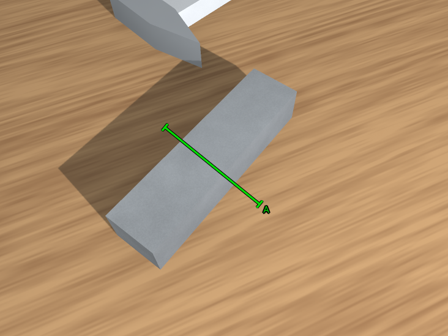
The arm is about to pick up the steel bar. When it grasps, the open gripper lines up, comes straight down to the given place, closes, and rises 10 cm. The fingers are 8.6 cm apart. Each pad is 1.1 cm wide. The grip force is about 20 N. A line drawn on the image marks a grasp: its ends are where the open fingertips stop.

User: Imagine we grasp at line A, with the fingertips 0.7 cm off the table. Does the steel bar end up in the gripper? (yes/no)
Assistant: yes
